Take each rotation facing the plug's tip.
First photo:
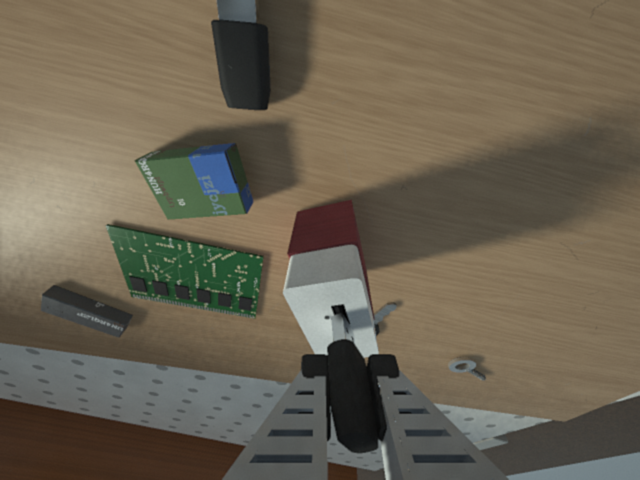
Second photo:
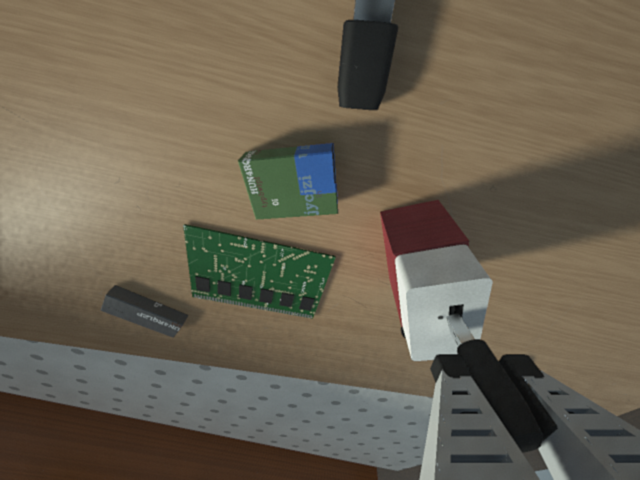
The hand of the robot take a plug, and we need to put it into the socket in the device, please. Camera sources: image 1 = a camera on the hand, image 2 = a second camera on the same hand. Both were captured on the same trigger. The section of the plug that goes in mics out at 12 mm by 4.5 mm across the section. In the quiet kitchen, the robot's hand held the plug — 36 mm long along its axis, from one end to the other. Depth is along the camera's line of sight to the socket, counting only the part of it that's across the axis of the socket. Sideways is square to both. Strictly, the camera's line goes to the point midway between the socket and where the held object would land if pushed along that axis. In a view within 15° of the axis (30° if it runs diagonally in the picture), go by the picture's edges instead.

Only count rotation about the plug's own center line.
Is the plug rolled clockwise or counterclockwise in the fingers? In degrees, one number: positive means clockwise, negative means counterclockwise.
25
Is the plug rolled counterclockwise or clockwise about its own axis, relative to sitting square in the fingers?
Clockwise
